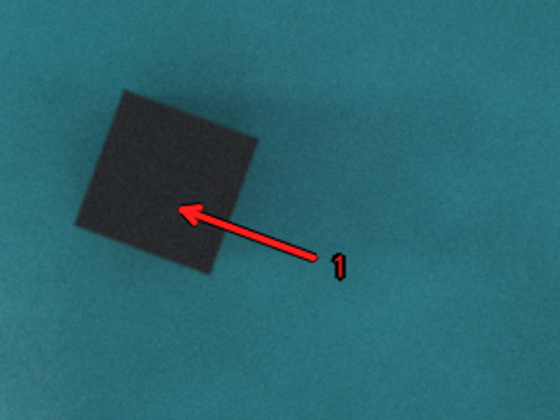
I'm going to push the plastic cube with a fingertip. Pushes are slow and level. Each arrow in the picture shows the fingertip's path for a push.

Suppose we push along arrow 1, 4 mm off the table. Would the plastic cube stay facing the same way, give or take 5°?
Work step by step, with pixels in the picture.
The push goes from (313, 258) to (182, 209).
In the picture, it goes mostly left.
The center of mass is at (167, 178).
The push's line passes below the center of mass.
Pushing left, below the center of mass, turns it clockwise.
Answer: No.
